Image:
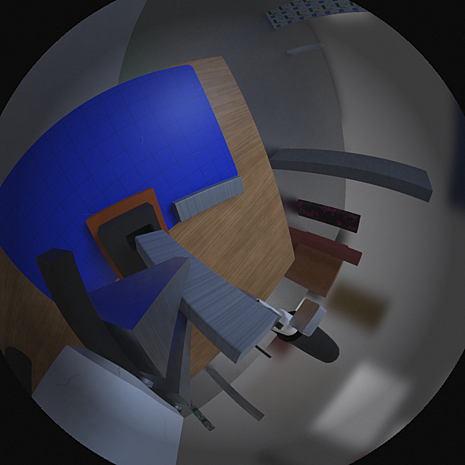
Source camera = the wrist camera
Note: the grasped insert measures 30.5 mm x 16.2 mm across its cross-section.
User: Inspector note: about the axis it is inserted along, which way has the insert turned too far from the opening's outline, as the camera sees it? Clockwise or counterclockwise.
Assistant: clockwise
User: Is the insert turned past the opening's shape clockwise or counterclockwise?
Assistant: clockwise
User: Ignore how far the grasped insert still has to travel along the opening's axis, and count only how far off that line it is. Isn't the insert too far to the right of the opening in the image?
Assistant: Yes
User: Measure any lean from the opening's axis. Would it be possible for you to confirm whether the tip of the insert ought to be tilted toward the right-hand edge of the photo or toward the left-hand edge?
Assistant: It ought to be tilted toward the right-hand edge.
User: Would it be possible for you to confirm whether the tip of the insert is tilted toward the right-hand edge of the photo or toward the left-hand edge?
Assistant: It is tilted toward the left-hand edge.
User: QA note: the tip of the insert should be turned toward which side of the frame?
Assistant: Right
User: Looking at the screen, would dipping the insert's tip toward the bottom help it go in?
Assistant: Yes
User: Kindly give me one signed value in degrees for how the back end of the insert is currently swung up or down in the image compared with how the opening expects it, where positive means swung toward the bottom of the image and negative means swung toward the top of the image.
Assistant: +6°
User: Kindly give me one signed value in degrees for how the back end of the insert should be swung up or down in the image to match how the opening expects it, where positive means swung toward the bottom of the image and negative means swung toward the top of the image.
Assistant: -6°
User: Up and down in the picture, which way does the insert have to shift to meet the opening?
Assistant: Down
